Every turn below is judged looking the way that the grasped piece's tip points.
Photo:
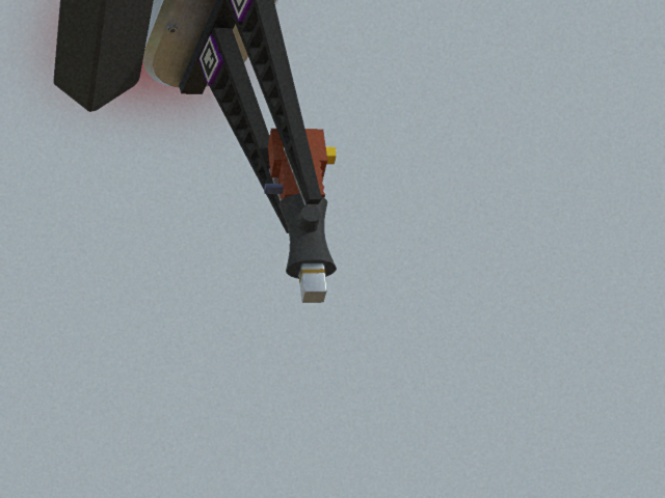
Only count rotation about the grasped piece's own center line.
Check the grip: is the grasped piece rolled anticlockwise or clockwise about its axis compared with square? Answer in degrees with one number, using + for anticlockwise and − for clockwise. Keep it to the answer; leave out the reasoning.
-15
